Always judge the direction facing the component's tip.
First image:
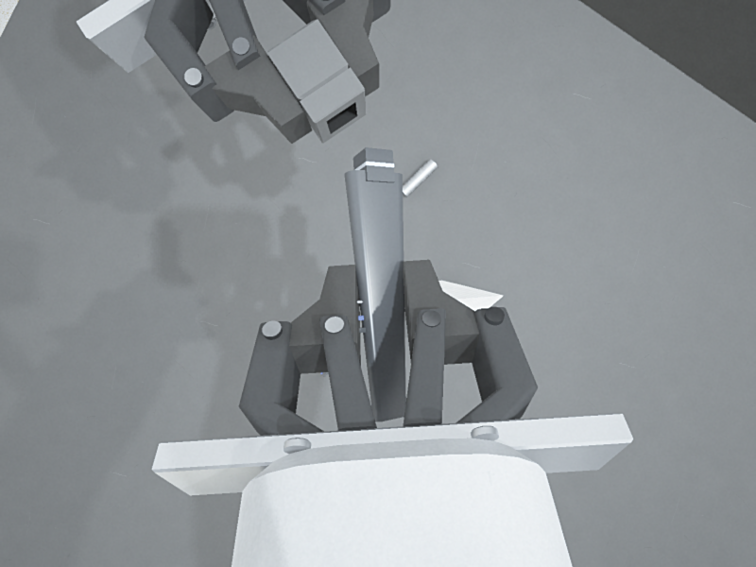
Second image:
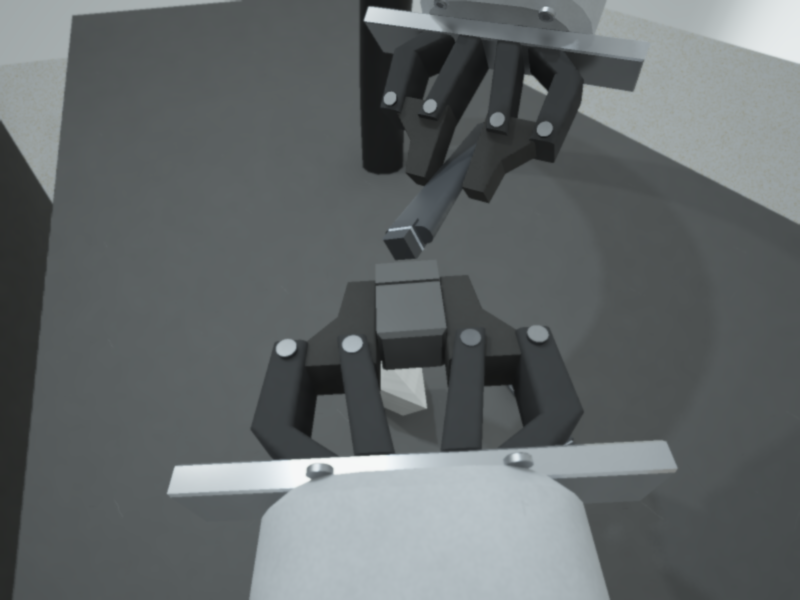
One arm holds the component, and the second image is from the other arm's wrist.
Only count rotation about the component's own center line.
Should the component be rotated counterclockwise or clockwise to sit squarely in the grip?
clockwise
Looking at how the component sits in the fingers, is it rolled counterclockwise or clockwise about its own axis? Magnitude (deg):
counterclockwise, 27°
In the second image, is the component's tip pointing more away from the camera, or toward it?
toward
